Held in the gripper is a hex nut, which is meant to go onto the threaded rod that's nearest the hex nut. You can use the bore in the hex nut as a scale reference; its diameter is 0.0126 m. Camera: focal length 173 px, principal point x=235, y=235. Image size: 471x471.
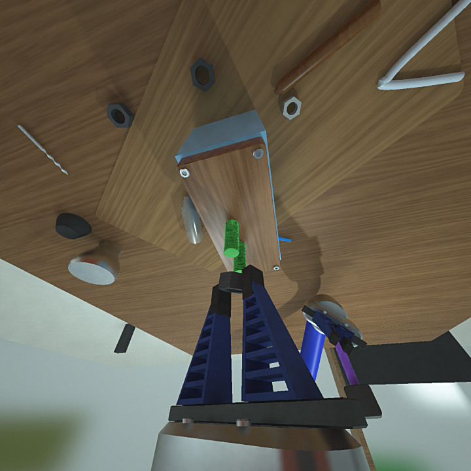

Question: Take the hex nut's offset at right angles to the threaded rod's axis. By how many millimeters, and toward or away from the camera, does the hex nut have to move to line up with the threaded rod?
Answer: 2.9 mm toward the camera.
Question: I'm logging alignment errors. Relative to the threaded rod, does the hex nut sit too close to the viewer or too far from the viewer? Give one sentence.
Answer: It sits too far from the viewer.
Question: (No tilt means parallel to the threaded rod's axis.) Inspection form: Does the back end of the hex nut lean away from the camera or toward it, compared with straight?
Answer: The back end leans 20° away from the camera.
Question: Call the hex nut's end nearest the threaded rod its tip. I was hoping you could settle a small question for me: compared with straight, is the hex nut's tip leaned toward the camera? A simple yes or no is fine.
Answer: Yes
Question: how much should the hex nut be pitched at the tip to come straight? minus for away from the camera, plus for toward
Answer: -20°
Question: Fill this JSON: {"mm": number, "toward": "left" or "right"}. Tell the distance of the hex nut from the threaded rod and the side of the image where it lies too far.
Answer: {"mm": 3.6, "toward": "right"}
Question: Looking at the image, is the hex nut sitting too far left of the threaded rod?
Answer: No
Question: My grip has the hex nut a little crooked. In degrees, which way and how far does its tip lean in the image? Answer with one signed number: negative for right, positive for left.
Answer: -7°
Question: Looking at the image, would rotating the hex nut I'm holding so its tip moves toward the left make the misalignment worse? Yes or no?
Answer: No
